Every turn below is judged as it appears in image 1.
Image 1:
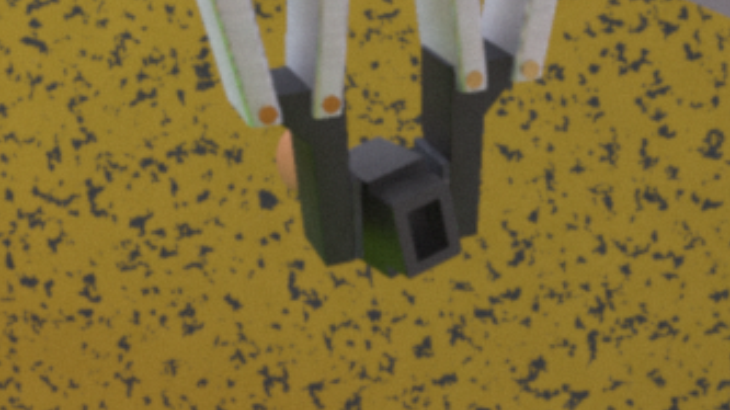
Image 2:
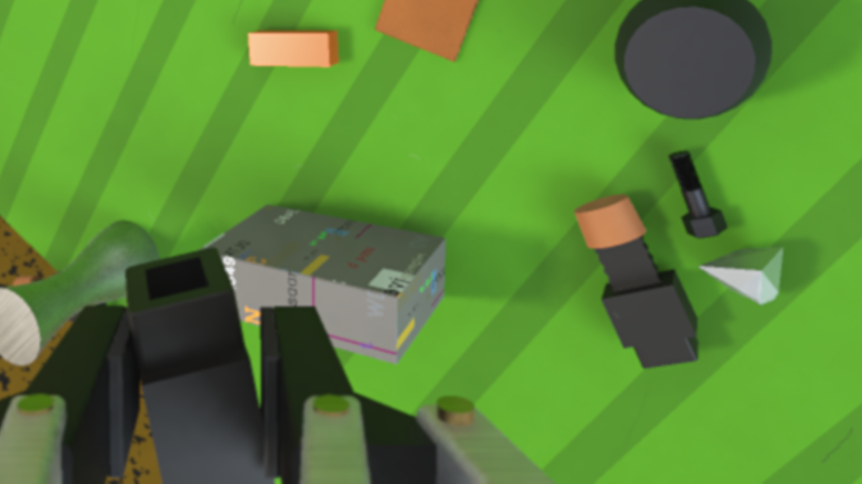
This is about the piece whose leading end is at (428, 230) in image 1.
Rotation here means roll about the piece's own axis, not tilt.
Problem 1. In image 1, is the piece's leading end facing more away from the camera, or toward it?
toward

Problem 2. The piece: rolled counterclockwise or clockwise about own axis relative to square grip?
counterclockwise
